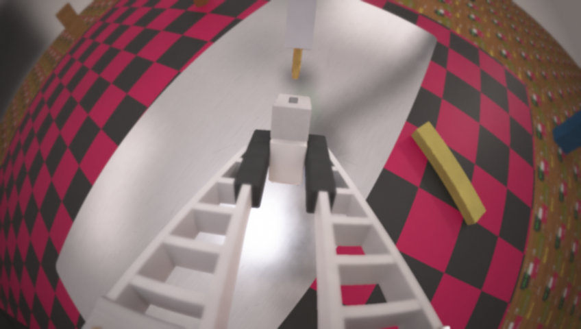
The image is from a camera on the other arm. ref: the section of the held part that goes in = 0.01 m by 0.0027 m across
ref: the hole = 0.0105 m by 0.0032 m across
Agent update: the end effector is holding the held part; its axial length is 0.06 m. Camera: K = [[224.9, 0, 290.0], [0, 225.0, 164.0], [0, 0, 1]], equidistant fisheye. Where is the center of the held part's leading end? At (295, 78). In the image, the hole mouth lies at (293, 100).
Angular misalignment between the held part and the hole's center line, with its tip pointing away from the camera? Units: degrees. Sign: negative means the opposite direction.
0
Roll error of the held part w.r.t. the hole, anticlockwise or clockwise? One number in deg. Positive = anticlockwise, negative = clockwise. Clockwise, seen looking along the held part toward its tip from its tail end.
0
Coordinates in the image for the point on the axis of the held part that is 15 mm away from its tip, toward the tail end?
(299, 34)
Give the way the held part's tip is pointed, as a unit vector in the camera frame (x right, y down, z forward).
[-0.09, 0.88, 0.47]
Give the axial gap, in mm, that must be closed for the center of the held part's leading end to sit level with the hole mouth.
7.7 mm
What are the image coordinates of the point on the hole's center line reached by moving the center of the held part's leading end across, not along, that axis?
(295, 78)
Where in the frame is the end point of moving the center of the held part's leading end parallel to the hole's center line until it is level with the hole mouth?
(293, 100)
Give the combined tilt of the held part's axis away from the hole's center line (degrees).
0
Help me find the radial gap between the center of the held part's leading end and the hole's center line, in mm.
0.0
